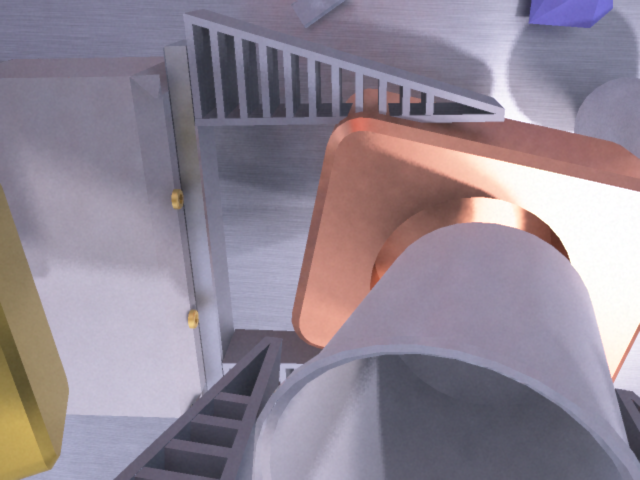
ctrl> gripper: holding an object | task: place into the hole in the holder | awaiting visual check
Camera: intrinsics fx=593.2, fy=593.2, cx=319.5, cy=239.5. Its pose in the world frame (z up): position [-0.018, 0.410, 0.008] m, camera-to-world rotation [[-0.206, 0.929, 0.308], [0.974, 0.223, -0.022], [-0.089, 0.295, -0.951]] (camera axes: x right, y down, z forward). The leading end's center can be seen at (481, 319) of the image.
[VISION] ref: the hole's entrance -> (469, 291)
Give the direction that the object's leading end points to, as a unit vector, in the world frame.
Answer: [-0.14, 0.24, -0.96]
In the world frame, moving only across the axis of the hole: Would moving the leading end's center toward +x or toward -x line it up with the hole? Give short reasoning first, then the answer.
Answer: Move to the right ≈ -1.1 mm, along [-0.47, 0.88, 0.06]
Move further from the camera ≈ 1.9 mm, along [0.87, 0.48, -0.10]
x: -1.1 × -0.47 + 1.9 × 0.87 = 2.2 mm
Answer: +x
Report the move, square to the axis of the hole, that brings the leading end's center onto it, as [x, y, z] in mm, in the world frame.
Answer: [2.2, -0.1, -0.3]
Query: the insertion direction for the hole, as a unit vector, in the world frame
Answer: [-0.11, 0.01, -0.99]
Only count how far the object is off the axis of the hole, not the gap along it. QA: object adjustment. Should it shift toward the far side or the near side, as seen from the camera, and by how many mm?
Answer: Far side, 1.9 mm
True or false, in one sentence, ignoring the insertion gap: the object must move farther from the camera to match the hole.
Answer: True, it must move farther from the camera.
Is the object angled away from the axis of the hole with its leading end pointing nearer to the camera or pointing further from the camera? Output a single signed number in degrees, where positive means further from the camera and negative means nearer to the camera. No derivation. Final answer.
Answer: 5
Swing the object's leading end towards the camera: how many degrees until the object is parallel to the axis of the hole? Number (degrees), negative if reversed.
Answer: 5
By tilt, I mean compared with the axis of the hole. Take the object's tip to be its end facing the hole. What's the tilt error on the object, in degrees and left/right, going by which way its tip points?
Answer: 13° right
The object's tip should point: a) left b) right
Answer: a
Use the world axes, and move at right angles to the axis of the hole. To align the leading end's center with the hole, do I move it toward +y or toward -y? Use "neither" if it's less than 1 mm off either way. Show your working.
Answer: Move to the right ≈ -1.1 mm, along [-0.47, 0.88, 0.06]
Move further from the camera ≈ 1.9 mm, along [0.87, 0.48, -0.10]
y: -1.1 × 0.88 + 1.9 × 0.48 = -0.1 mm
Answer: neither
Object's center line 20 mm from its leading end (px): (469, 370)
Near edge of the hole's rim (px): (448, 200)
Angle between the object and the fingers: 14°
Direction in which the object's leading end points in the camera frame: [0.35, -0.36, 0.87]
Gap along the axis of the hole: 16.5 mm
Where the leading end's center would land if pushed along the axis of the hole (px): (472, 283)
